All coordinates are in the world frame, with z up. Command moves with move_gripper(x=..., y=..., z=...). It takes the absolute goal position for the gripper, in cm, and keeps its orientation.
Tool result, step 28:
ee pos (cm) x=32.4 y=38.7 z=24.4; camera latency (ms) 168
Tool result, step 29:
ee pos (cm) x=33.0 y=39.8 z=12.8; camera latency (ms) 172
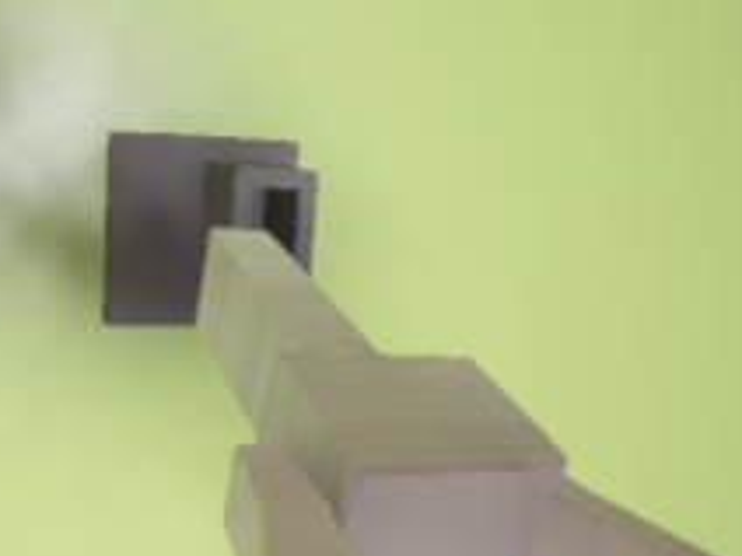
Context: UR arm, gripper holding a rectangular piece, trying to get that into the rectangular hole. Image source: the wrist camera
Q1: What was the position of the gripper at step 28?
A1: x=32.4 y=38.7 z=24.4
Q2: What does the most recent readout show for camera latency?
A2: 172 ms
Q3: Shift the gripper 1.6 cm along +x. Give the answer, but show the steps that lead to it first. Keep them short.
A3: Now at x=33.0 y=39.8 z=12.8
Move by x=1.6 y=0.0 z=0.0
x: 33.0 + 1.6 = 34.6
y: 39.8 + 0.0 = 39.8
z: 12.8 + 0.0 = 12.8
So: move_gripper(x=34.6, y=39.8, z=12.8)
